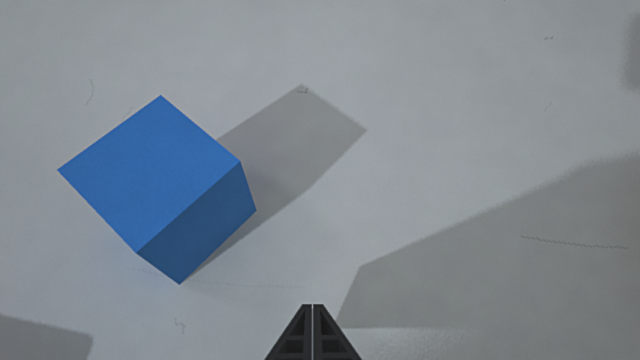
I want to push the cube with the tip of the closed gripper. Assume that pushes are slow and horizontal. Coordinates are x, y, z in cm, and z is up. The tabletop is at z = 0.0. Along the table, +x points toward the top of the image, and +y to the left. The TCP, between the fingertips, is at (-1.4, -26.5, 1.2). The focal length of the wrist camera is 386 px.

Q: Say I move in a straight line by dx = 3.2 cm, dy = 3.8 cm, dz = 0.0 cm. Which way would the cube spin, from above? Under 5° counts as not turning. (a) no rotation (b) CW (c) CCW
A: a
